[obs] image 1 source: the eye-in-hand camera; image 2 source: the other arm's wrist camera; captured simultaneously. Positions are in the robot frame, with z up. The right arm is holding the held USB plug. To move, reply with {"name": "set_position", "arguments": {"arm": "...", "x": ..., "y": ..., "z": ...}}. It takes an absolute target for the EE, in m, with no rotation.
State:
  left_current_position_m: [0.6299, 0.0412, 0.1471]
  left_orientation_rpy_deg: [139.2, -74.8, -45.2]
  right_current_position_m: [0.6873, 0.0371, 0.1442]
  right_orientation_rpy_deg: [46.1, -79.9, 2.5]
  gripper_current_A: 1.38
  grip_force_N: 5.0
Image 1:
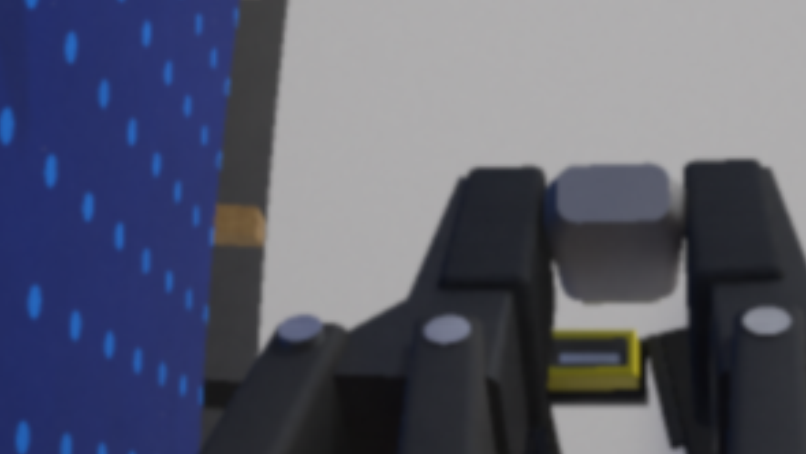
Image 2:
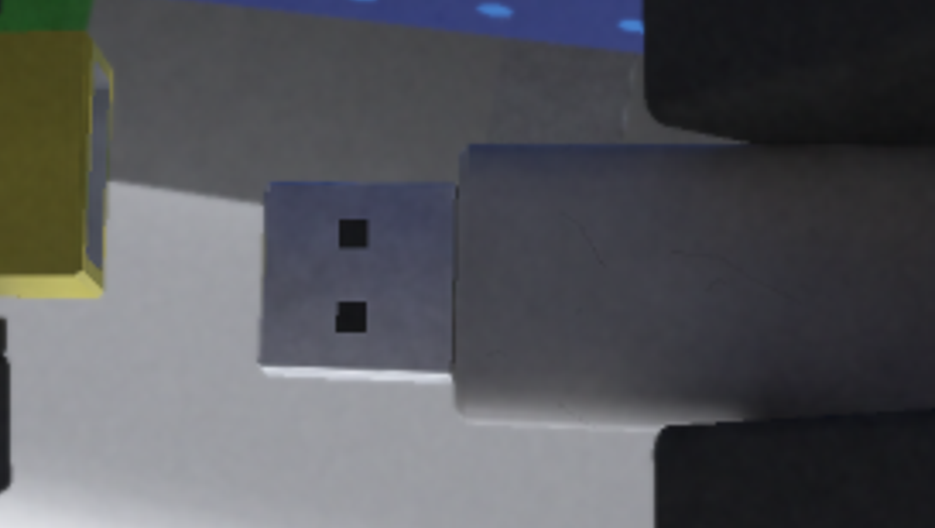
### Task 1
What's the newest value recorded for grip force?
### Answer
5.0 N
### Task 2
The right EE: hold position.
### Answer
{"name": "set_position", "arguments": {"arm": "right", "x": 0.6873, "y": 0.0371, "z": 0.1442}}
